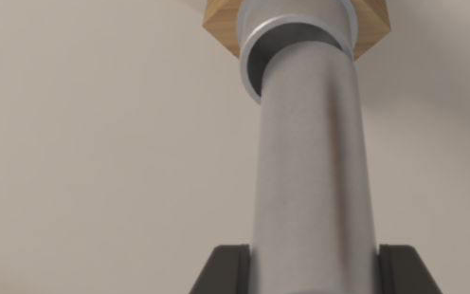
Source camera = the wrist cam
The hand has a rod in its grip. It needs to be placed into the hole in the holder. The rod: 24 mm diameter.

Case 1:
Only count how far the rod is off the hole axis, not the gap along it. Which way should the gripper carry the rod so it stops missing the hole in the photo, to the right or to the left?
It should carry it to the left.

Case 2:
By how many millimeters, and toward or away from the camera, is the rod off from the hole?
2.5 mm away from the camera.

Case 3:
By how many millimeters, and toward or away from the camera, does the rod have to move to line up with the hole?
2.5 mm toward the camera.

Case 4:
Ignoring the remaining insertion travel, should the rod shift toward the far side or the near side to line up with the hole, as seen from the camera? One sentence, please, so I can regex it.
It should shift toward the near side.
